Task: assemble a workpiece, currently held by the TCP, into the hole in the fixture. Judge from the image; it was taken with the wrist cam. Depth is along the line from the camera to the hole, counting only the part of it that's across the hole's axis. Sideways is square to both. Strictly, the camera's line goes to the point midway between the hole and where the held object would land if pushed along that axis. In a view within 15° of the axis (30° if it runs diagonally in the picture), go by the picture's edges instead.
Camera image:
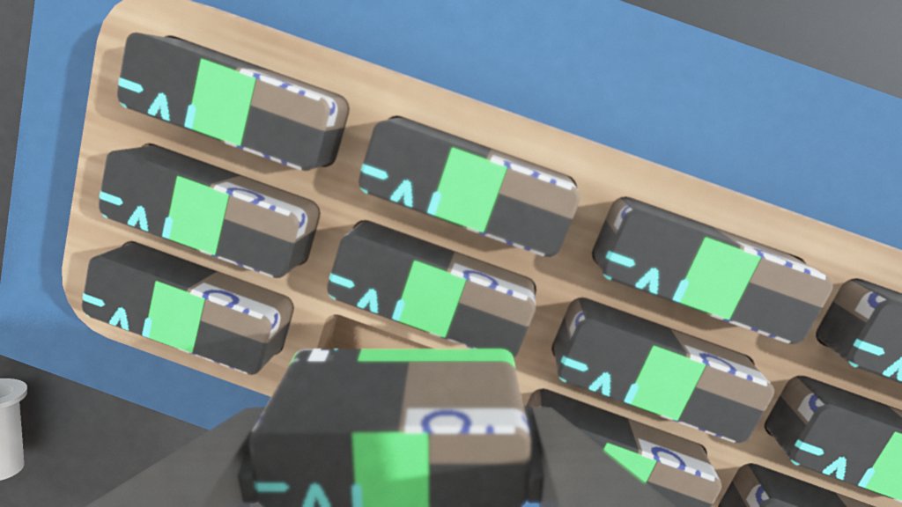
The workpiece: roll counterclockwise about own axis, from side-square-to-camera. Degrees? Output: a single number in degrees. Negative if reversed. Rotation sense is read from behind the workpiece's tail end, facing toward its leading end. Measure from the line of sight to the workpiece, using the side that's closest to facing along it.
9
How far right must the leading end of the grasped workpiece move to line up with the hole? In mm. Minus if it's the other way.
-0.5
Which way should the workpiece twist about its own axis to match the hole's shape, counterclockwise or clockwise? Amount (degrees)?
Clockwise, 19°
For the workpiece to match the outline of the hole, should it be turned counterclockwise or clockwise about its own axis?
Clockwise
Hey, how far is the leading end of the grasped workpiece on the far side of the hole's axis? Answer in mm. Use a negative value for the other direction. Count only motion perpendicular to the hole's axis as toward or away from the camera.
-8.2
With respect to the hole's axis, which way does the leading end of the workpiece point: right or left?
Left
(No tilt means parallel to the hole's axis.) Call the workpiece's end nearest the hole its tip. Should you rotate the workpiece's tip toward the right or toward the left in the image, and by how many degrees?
Toward the right, 6°
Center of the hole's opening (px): [405, 371]
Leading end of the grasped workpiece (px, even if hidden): [404, 382]
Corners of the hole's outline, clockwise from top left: [328, 310], [503, 373], [480, 430], [310, 369]
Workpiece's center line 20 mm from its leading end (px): [392, 456]
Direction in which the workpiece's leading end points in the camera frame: [0.00, -0.30, 0.96]
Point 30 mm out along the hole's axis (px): [370, 458]
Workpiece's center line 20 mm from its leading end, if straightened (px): [377, 450]
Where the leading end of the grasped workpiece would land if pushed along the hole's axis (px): [421, 337]
